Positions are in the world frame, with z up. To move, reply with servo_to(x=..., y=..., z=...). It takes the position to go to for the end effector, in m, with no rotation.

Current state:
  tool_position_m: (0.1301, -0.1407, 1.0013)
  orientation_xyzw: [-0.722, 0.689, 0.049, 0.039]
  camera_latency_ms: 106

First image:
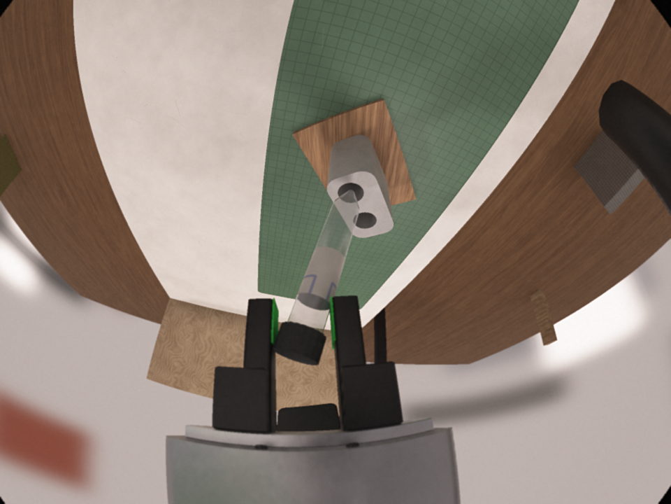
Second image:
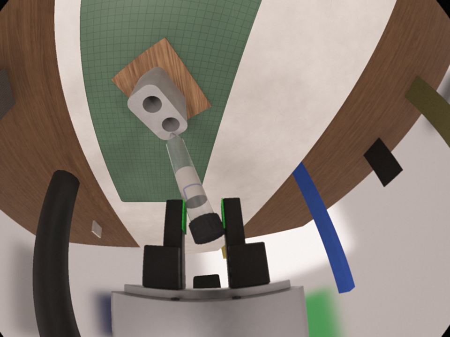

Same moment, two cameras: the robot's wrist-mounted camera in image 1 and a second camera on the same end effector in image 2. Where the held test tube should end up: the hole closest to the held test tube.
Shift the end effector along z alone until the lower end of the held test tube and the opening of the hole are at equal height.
servo_to(x=0.1301, y=-0.1407, z=0.9933)
